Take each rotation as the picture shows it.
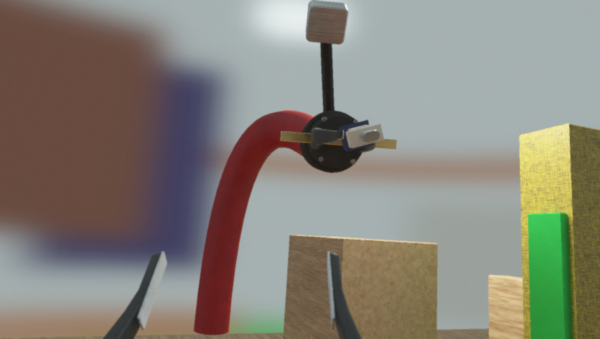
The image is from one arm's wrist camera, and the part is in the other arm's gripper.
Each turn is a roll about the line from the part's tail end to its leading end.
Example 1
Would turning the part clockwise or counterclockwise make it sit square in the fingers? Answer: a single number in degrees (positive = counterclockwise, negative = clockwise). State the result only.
-19

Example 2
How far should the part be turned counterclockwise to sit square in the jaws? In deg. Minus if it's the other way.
-19

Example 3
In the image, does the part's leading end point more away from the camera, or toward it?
Toward
